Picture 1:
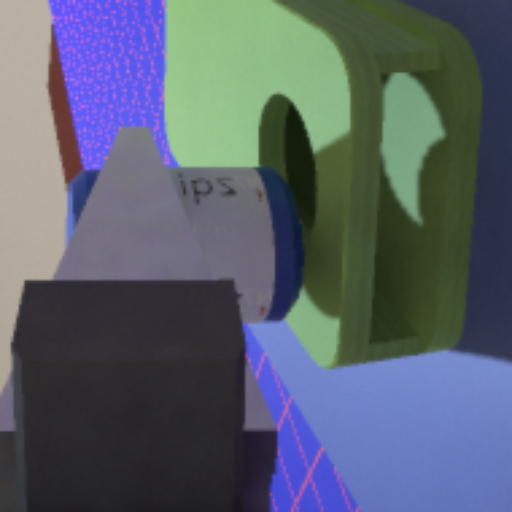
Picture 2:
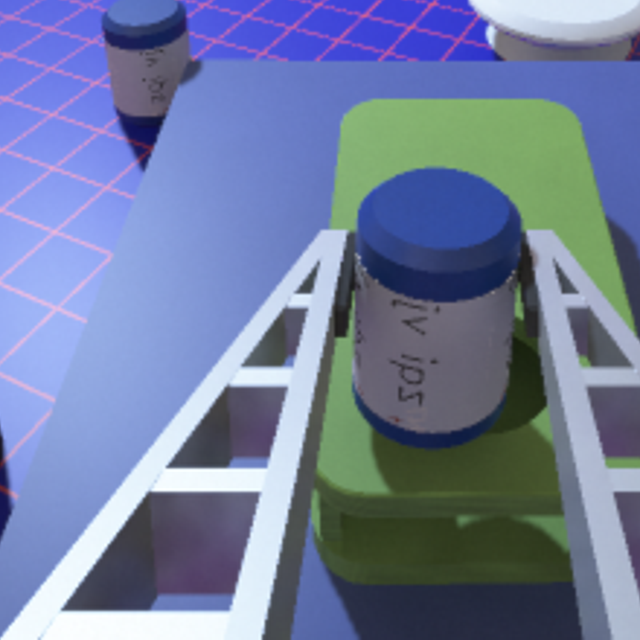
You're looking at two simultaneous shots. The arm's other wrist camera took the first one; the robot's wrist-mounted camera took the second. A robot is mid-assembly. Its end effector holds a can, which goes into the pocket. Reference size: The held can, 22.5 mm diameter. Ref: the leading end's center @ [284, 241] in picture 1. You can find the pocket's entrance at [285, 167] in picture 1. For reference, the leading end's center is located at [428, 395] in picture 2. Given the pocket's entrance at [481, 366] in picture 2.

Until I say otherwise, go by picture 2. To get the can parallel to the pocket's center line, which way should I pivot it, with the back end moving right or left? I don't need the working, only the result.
Left

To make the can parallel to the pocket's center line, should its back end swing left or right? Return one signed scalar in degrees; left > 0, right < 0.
+2

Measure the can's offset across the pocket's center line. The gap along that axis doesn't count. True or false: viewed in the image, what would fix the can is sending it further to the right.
True

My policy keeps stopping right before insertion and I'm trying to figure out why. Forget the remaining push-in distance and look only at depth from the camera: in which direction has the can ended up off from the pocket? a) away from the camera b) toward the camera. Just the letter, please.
b

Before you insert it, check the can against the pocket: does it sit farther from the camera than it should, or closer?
Closer

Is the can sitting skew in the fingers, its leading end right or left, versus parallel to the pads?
Left

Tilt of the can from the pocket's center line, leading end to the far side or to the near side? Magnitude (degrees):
Near side, 6°

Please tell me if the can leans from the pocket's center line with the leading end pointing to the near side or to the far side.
Near side
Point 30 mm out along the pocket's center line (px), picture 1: [102, 186]
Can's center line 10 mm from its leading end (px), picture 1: [220, 243]
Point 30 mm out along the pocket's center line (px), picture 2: [489, 216]
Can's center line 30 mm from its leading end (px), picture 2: [439, 223]
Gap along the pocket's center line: 0.003 m
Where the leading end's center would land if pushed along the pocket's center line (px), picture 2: [428, 410]
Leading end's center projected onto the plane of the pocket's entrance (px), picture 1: [303, 239]
